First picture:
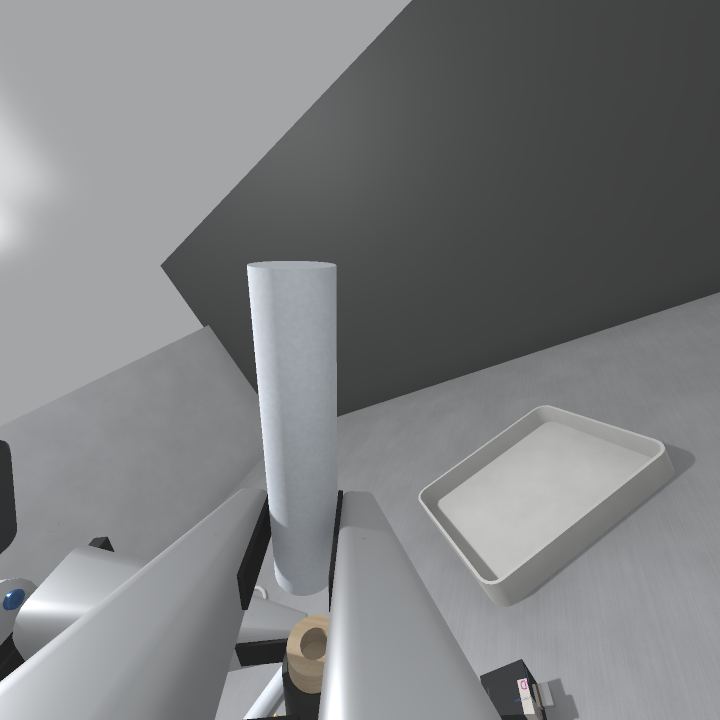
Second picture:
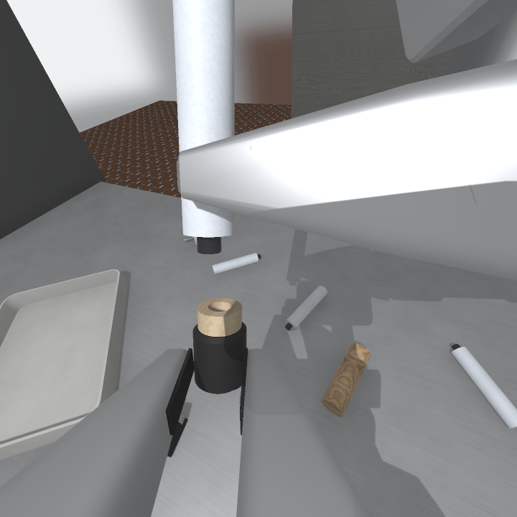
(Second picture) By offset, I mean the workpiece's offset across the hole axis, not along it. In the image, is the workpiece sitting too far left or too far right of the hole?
Left

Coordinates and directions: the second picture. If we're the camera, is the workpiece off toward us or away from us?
toward us

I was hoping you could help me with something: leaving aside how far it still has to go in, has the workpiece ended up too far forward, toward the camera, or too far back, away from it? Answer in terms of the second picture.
forward
